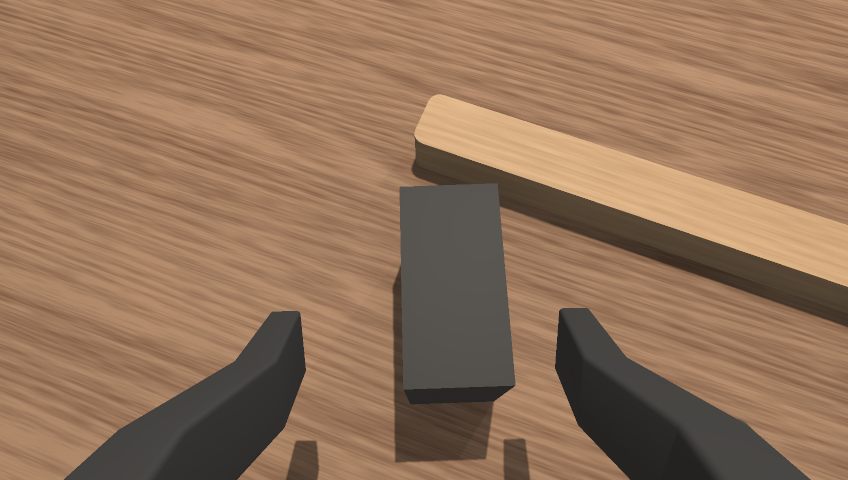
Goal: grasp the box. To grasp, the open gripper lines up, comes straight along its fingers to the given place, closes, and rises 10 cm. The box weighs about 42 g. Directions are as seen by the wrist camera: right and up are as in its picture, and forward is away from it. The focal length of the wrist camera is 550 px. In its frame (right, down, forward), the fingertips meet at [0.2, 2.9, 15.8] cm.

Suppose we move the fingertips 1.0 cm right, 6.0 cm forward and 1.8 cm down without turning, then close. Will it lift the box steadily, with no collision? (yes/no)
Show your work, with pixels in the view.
Open fingertips: [360, 360] and [544, 358]
Their height above the table: 2.6 cm
Way in: clear.
The fingers overlap it by 3.6 cm from their tips.
Width at the pads: 3.5 cm
Once gripped, the pads press on it head-on.
Weight: about 42 g
Center of mass: [450, 302]
The pads can hold that.
Answer: yes
